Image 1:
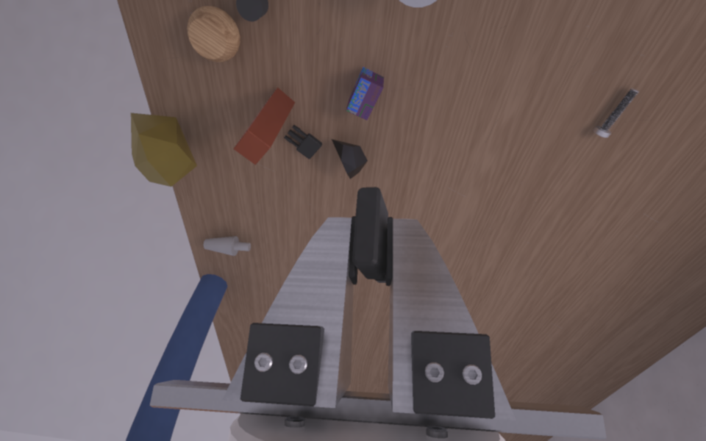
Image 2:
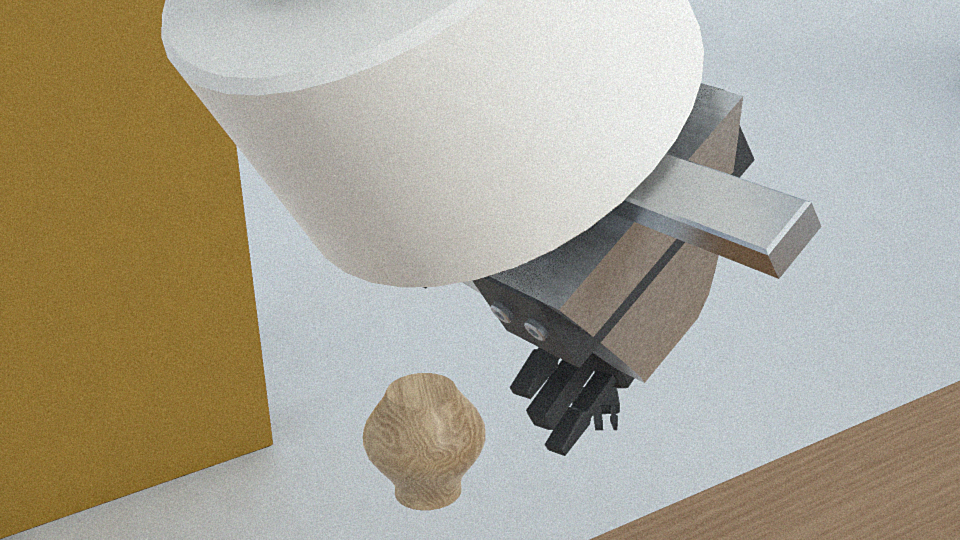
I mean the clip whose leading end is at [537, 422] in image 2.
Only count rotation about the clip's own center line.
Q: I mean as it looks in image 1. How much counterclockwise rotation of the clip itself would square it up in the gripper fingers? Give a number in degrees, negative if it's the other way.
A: 1
